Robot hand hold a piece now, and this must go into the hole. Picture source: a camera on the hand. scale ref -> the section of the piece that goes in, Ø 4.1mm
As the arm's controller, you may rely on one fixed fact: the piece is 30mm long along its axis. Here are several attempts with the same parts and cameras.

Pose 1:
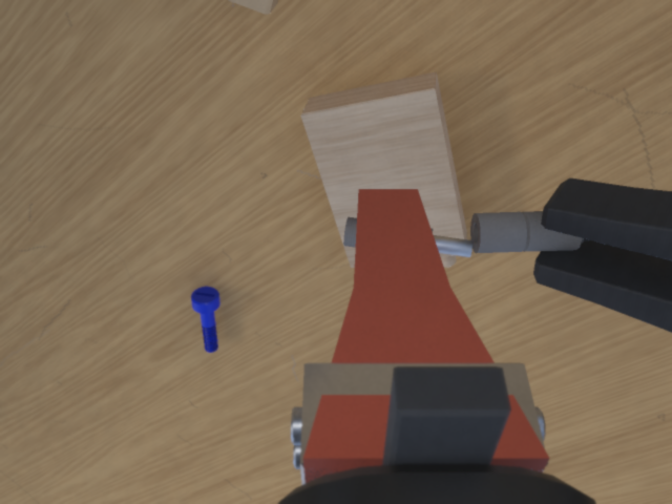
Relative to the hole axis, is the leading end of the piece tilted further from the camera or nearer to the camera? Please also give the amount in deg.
8.4° nearer
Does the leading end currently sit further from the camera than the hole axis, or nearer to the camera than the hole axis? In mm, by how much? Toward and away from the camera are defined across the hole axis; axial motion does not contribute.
1.9 mm further
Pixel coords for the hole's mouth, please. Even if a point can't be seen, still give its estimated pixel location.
(475, 233)
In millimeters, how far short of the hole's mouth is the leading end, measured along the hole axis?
0.6 mm

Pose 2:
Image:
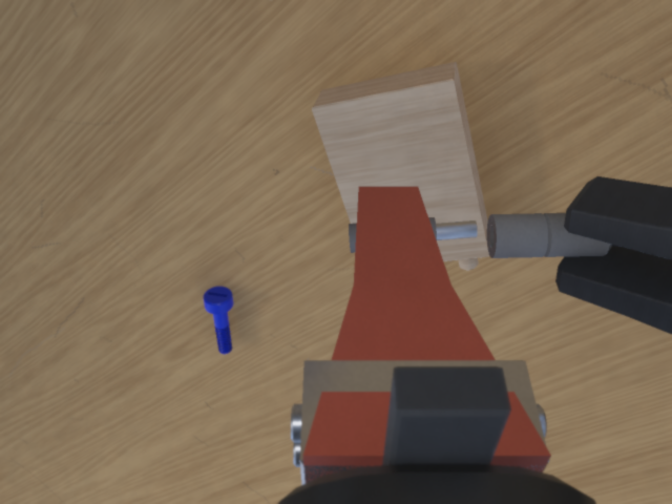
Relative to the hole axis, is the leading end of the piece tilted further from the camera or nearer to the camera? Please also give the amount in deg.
2.9° nearer
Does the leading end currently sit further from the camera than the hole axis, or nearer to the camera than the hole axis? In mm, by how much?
15.0 mm further
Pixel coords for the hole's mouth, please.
(491, 236)
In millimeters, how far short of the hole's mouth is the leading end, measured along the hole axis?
0.3 mm

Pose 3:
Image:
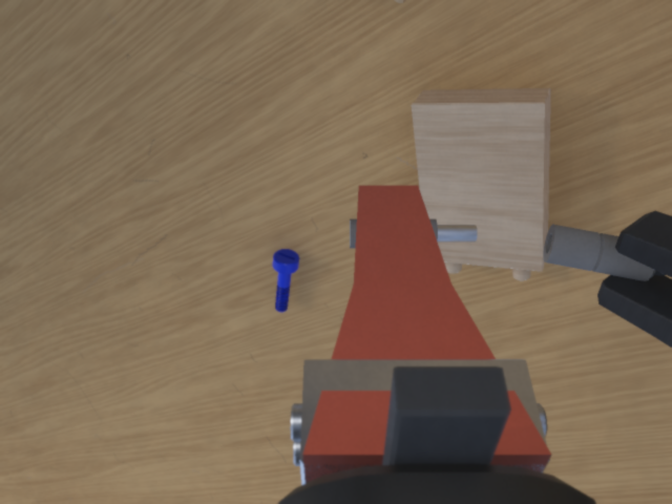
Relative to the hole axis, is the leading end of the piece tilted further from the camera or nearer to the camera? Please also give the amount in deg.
6.8° further
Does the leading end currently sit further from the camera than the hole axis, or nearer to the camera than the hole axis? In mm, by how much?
3.6 mm nearer
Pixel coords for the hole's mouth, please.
(548, 243)
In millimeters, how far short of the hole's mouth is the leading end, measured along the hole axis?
17.8 mm

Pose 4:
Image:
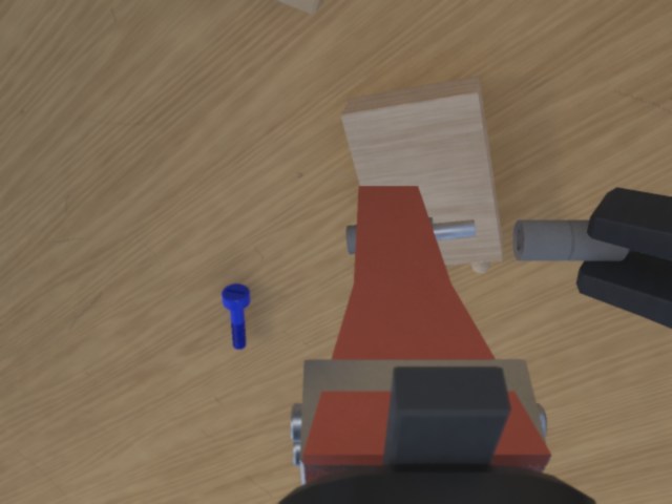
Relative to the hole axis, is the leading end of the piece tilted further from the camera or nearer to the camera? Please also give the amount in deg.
10.9° nearer
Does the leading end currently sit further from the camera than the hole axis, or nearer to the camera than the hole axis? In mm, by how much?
2.2 mm further
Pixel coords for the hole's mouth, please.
(518, 240)
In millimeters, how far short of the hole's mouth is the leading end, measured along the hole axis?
9.4 mm

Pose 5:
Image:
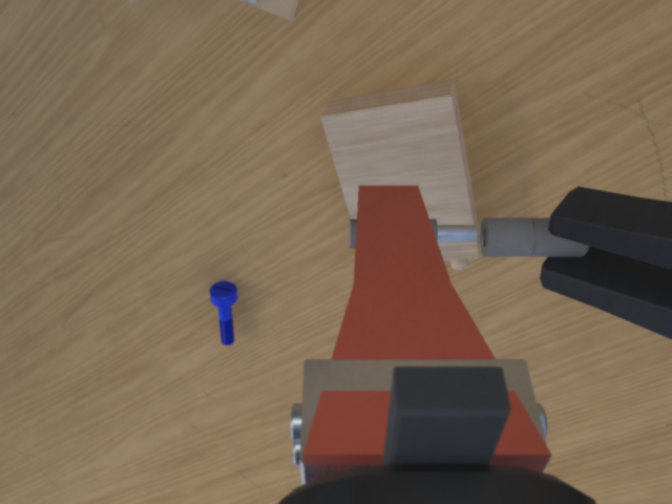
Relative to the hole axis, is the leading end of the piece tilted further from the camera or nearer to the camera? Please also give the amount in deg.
0.0°
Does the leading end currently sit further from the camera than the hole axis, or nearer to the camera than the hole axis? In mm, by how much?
1.4 mm nearer
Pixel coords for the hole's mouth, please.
(484, 237)
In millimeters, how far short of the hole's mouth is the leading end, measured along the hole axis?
2.4 mm

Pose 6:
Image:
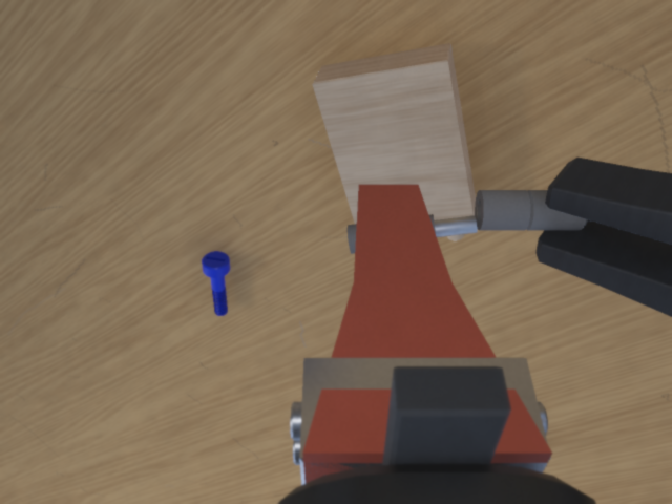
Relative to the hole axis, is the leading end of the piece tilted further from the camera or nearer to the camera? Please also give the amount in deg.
8.4° nearer
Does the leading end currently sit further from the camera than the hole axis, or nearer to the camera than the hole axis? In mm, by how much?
0.7 mm further
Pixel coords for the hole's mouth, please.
(479, 210)
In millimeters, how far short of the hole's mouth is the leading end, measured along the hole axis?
0.5 mm

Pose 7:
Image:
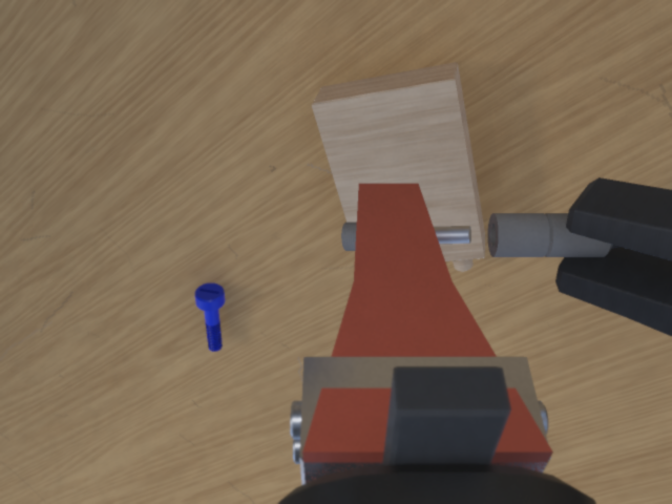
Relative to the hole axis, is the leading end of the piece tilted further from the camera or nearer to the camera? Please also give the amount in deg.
20.8° nearer
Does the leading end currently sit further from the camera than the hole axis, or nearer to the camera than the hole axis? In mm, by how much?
9.5 mm further
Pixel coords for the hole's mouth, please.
(492, 235)
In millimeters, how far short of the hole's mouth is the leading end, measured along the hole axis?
2.8 mm

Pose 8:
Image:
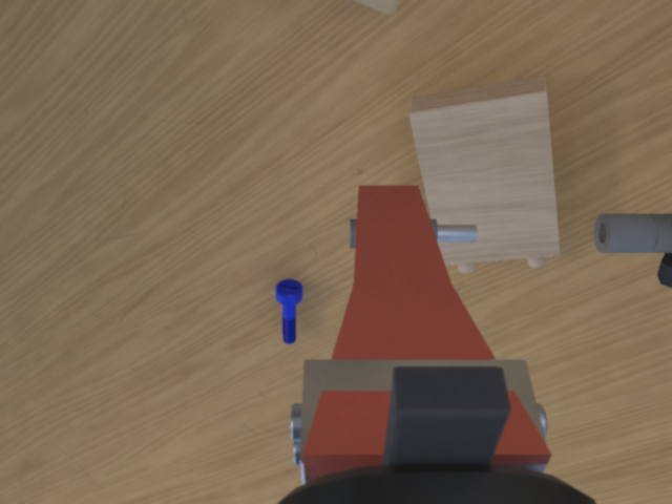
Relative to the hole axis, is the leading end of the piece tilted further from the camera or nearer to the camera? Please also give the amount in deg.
0.0°
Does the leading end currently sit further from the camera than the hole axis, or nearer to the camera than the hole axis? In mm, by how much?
0.0 mm
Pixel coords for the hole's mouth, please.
(601, 233)
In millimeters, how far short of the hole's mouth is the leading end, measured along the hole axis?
30.0 mm
